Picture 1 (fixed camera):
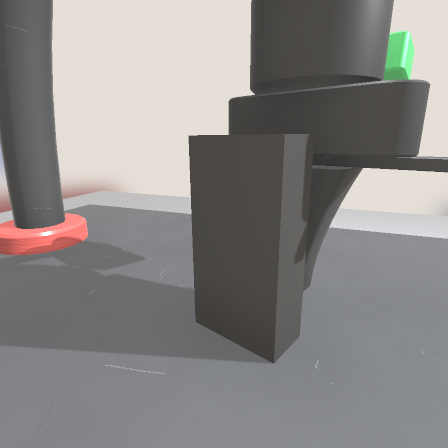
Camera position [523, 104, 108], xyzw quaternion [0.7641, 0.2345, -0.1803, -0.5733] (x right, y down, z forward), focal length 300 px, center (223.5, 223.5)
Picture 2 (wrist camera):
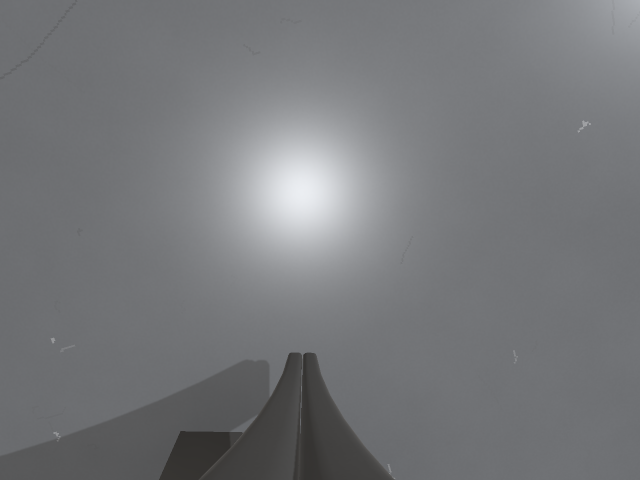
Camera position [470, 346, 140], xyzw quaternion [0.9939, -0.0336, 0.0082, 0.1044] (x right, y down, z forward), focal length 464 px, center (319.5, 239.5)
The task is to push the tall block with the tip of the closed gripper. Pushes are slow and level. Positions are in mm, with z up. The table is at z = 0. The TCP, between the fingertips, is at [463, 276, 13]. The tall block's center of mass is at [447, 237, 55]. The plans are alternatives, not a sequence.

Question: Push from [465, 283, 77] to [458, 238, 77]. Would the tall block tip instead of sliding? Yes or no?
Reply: Yes

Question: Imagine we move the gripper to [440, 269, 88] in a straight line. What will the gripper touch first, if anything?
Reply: Nothing

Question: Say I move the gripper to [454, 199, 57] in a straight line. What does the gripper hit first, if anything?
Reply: The tall block
